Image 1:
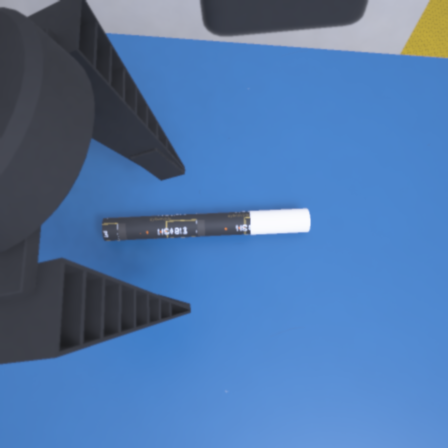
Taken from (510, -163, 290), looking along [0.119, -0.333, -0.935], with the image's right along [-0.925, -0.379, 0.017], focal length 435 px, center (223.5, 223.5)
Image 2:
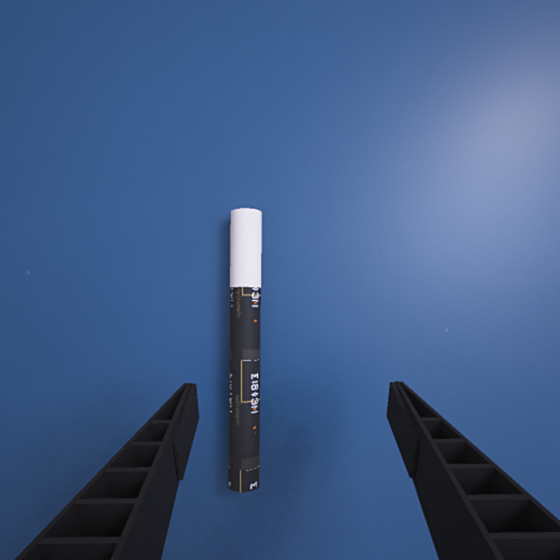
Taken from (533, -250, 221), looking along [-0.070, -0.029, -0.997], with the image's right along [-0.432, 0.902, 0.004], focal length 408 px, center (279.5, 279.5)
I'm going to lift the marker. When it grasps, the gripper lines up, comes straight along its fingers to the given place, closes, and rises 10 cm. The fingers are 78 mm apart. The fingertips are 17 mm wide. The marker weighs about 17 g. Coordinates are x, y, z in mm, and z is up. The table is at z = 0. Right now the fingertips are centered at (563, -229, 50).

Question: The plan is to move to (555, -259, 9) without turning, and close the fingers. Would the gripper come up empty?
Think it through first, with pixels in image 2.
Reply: Open fingertips: (167, 342) and (319, 341)
Their height above the table: 9 mm
Way in: clear.
The fingers overlap it by 11 mm from their tips.
Width at the pads: 15 mm
Once gripped, the pads press on it head-on.
Weight: about 17 g
Center of mass: (245, 344)
The pads can hold that.
Answer: No.

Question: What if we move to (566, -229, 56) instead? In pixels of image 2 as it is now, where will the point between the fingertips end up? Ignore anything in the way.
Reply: (290, 409)

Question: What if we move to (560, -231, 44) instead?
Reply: (291, 386)

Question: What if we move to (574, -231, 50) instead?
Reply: (276, 421)

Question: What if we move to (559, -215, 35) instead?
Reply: (323, 395)

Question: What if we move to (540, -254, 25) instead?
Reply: (265, 319)
